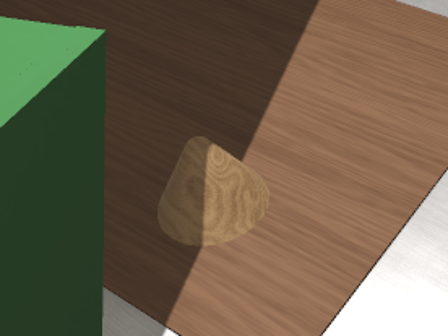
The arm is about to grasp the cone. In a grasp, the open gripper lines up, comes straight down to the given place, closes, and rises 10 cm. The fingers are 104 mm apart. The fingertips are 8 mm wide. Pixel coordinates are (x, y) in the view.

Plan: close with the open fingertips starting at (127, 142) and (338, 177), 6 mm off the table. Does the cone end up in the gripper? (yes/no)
no
